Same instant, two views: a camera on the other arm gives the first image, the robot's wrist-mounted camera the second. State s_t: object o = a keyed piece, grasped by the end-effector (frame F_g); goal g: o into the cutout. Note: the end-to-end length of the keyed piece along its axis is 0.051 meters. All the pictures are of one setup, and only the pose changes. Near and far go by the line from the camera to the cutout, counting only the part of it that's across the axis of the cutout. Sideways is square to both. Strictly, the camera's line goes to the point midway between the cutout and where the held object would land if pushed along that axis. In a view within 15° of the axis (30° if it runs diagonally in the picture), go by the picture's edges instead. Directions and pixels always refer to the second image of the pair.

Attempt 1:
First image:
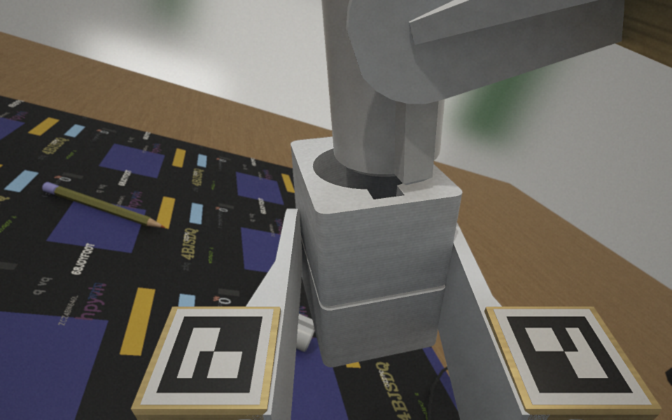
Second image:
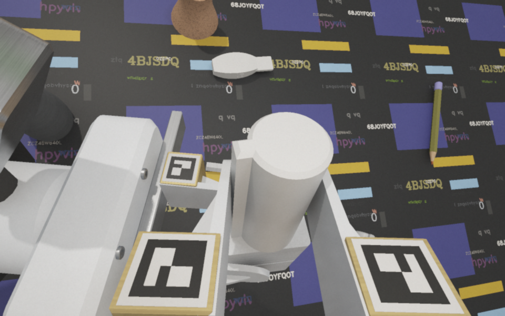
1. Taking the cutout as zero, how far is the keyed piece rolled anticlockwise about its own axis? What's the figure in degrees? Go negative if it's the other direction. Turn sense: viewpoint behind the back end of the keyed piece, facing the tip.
4

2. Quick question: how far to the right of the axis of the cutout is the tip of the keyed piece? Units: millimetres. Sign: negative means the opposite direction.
2.7

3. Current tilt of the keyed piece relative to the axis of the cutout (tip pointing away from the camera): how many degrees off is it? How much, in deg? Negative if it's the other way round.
-2

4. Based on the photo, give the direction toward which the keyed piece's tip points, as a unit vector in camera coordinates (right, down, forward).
[-0.07, 0.60, 0.80]

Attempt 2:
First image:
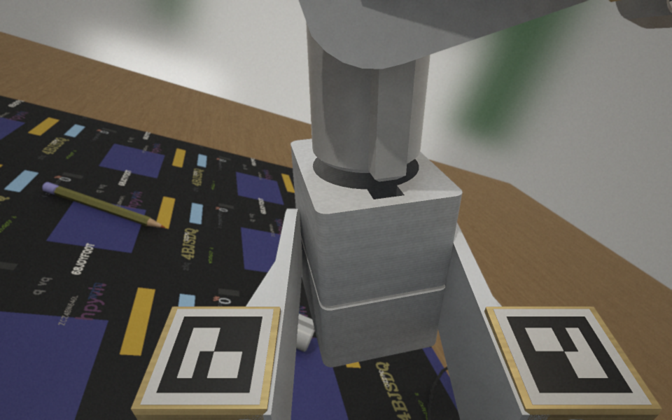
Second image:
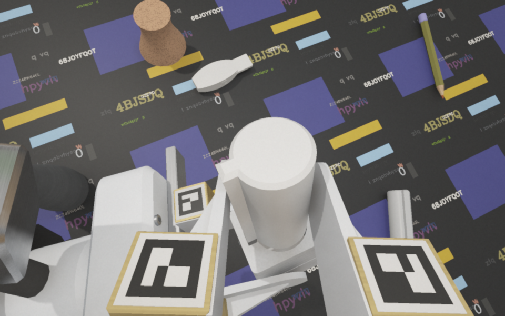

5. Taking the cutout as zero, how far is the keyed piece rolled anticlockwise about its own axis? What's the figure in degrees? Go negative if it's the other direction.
0

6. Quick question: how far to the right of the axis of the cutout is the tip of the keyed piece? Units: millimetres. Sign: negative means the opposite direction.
0.0

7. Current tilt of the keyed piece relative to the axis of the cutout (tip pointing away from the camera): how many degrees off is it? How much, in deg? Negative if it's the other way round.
0

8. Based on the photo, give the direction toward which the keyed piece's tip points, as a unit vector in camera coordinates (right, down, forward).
[0.12, 0.53, 0.84]

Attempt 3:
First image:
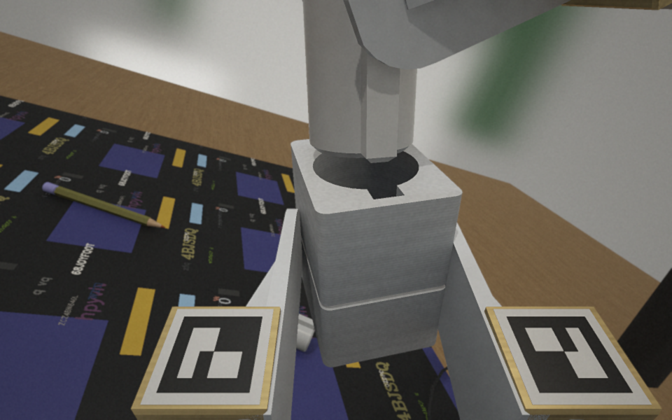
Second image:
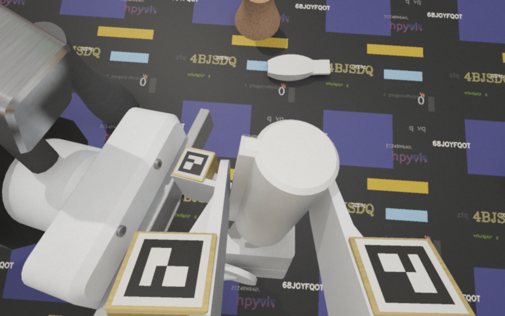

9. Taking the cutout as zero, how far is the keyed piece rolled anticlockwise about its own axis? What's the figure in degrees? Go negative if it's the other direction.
-2

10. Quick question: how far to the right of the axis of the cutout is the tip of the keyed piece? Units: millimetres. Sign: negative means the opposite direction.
3.8

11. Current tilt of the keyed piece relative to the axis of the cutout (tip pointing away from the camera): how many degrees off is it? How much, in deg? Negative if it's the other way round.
2

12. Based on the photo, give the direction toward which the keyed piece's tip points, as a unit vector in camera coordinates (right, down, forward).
[-0.14, 0.50, 0.86]

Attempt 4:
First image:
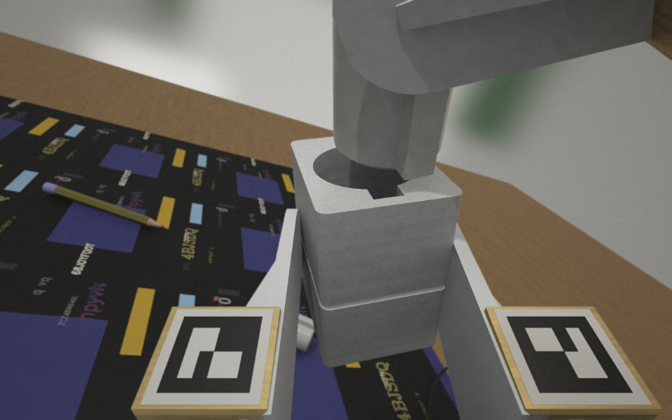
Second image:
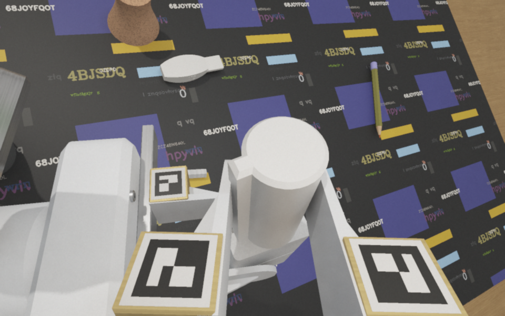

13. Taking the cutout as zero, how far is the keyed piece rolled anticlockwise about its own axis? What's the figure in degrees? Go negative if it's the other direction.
4

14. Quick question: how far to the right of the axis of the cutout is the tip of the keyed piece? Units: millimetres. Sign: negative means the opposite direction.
3.3

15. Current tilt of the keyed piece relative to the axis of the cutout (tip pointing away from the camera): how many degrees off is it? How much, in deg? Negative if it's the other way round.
6

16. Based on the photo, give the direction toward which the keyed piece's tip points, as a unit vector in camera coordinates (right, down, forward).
[-0.02, 0.54, 0.84]
